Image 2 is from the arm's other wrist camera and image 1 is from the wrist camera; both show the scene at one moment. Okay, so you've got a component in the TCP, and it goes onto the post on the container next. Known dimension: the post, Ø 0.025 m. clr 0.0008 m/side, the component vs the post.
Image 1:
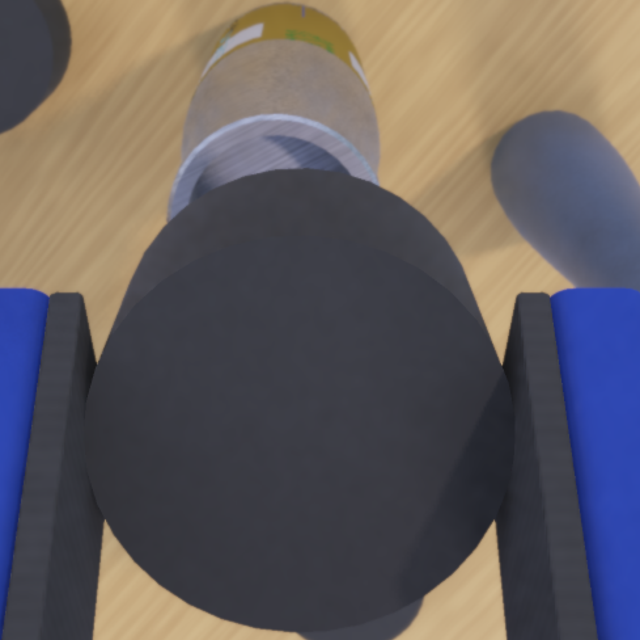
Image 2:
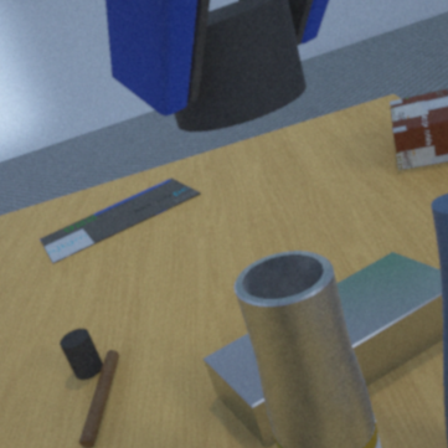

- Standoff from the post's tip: 44 mm
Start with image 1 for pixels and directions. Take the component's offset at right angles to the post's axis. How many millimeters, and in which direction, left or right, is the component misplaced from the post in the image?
3 mm, right
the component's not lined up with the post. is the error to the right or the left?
to the right
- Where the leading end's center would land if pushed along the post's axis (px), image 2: (284, 269)
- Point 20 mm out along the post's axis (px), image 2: (262, 206)
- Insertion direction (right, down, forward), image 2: [0.34, 0.85, 0.39]
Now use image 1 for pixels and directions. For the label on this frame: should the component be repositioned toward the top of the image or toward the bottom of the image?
Bottom
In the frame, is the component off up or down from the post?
up
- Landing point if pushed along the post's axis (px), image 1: (299, 211)
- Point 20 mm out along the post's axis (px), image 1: (272, 276)
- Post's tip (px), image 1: (276, 225)
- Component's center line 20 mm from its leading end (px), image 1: (299, 442)
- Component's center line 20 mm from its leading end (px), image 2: (216, 17)
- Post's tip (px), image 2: (281, 275)
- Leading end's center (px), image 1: (299, 343)
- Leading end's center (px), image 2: (240, 106)
